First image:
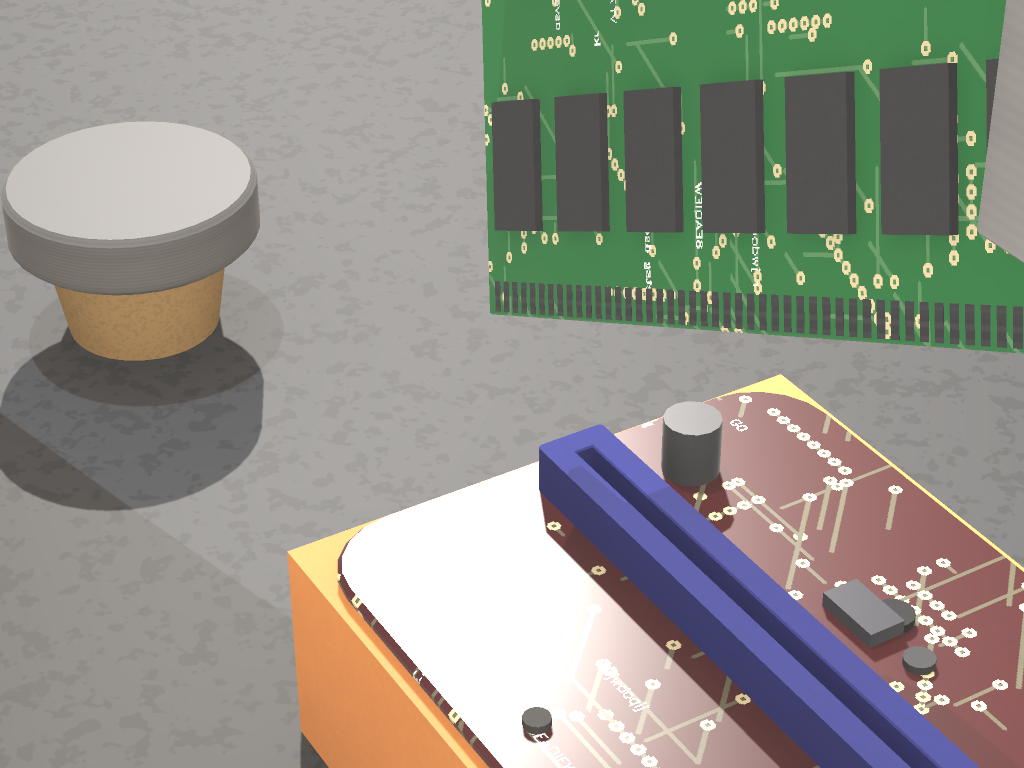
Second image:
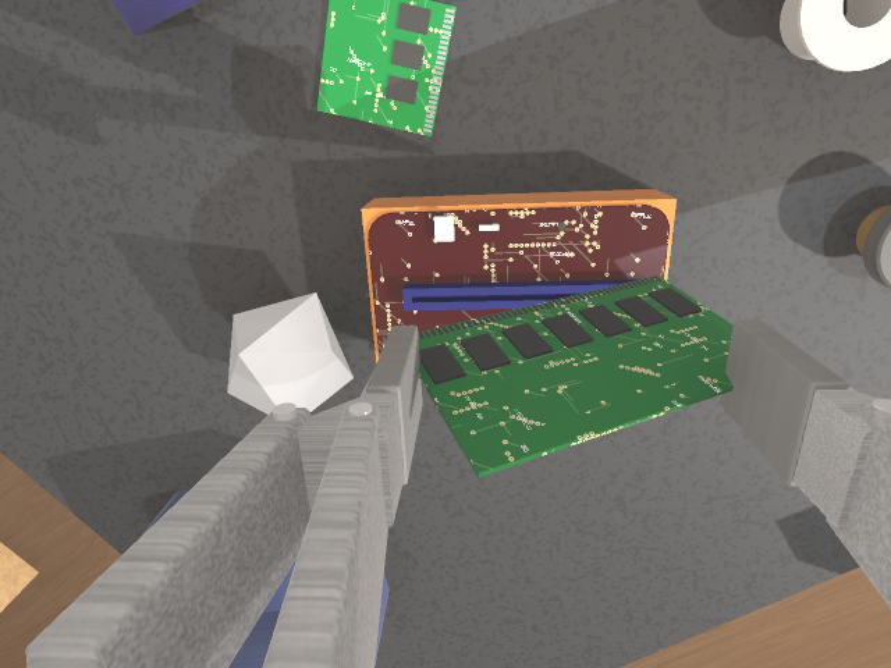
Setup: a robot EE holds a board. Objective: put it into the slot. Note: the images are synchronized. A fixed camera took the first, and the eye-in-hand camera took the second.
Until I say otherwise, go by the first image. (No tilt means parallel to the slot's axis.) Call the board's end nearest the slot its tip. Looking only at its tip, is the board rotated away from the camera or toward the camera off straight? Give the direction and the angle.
Toward the camera, 28.7°
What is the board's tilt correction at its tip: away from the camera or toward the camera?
The tip needs 28.7° away from the camera.
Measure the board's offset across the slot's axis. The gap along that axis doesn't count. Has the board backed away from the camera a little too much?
No
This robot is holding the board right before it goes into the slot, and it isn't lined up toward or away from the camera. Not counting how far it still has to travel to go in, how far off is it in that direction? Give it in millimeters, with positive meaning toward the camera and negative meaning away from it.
+9 mm
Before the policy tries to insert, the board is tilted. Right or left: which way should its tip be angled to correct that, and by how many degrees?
Left, 5.3 degrees
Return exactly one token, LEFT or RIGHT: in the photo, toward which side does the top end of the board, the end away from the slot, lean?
LEFT
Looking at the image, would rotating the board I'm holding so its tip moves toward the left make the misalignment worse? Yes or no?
No
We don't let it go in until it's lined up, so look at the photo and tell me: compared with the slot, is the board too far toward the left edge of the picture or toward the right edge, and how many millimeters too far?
Toward the left edge, 11 mm
